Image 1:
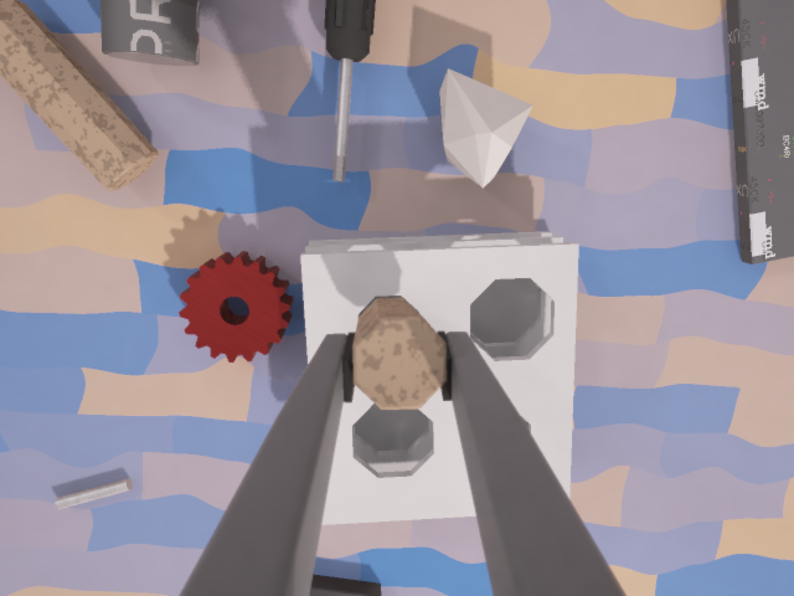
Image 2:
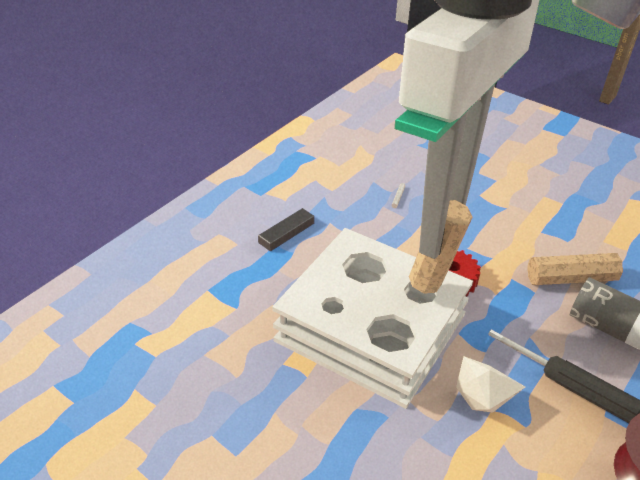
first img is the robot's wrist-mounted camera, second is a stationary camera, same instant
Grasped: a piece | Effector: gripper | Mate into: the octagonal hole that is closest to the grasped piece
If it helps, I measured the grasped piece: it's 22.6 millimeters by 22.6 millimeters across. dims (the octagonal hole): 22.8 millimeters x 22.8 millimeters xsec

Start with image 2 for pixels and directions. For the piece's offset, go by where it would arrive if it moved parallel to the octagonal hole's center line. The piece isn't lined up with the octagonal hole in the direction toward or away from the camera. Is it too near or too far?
Too near
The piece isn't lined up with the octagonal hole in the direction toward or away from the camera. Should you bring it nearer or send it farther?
Farther
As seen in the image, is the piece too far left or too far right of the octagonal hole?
Too far right
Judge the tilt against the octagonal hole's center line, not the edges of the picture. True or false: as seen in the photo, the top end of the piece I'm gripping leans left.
False
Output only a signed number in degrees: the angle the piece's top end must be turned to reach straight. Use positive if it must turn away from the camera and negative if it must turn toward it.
3
